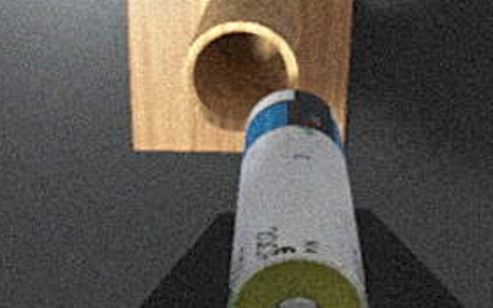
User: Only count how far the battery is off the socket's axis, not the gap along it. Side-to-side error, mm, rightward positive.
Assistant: 12.9 mm
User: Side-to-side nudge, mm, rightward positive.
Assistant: -12.9 mm
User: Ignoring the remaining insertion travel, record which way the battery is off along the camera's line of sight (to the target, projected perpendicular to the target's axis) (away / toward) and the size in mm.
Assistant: Away, 5.9 mm
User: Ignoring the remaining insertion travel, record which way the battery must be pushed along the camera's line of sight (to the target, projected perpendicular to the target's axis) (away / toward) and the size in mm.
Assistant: Toward, 5.9 mm
